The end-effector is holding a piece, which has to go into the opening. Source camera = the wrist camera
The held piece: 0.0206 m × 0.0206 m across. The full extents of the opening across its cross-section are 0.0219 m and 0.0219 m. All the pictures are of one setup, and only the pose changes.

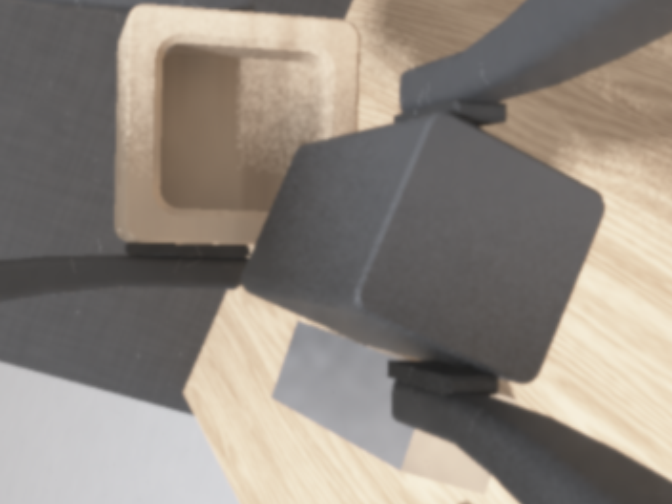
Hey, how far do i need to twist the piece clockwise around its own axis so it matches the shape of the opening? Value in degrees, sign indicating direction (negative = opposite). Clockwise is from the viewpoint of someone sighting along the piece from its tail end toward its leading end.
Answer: -23

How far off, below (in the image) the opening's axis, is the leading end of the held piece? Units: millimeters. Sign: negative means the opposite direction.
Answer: 15.6

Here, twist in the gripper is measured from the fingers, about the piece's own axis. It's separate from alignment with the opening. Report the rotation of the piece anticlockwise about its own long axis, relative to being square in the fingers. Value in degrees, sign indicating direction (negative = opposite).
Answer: -23
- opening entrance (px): (245, 128)

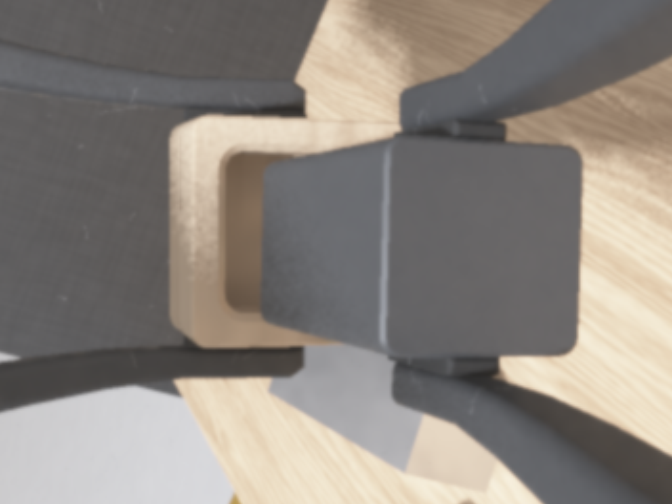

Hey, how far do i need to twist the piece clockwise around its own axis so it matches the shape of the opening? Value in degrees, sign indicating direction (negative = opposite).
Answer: -1

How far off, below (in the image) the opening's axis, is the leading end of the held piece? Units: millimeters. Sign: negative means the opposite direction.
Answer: 1.2

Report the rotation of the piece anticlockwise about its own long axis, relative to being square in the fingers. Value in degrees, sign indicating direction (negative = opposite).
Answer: 0
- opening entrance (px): (306, 232)
